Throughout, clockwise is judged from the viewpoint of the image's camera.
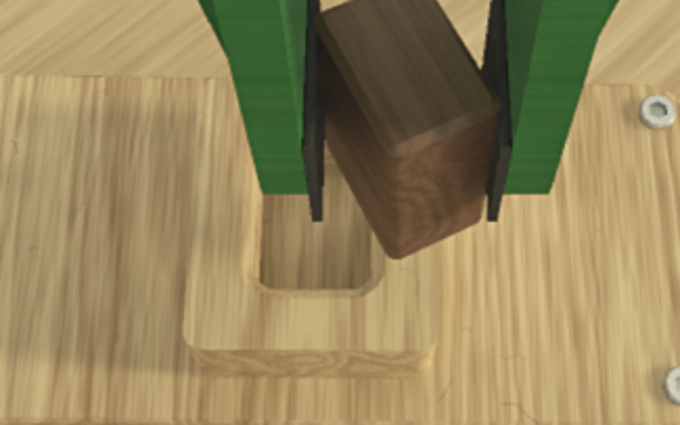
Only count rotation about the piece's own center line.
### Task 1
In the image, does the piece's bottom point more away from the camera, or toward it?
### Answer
Away
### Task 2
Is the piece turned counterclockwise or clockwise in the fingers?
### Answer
Counterclockwise
